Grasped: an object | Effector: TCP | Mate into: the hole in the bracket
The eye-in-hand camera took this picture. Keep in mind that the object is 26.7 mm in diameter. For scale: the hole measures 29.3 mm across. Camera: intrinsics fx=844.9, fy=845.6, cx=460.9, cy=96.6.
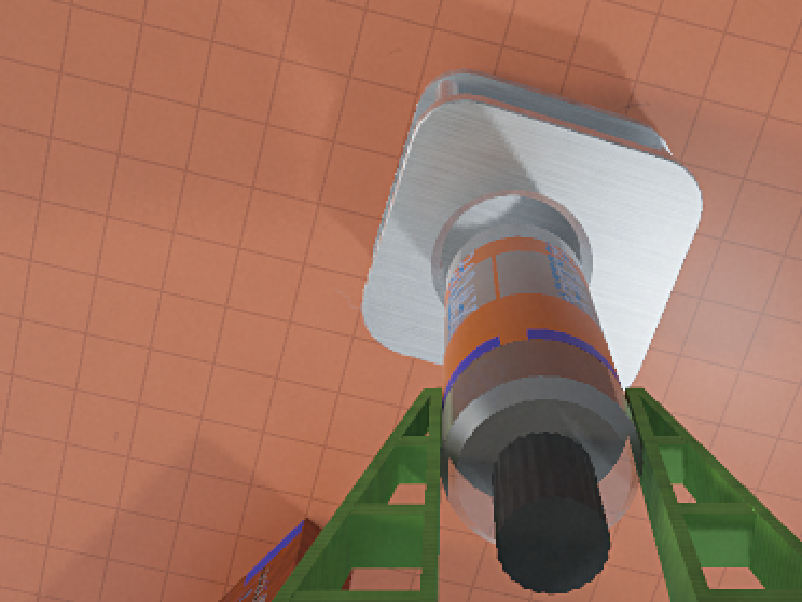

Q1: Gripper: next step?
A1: It's lined up and straight, so push it straight in.
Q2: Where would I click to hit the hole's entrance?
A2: (512, 266)
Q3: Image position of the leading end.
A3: (514, 284)
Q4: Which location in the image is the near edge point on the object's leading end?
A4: (506, 230)
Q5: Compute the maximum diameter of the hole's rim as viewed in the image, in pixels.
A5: 143 px
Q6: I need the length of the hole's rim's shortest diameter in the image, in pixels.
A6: 131 px
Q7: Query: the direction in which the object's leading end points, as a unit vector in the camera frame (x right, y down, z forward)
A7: [0.00, -0.23, 0.97]
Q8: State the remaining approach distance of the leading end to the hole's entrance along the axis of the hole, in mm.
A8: 9.3 mm
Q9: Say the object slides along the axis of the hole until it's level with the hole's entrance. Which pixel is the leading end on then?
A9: (511, 263)
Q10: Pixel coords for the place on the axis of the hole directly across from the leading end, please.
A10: (515, 286)
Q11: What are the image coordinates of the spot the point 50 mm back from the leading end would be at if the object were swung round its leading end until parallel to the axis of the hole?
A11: (538, 449)
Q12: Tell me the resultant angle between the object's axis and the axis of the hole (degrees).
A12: 1°
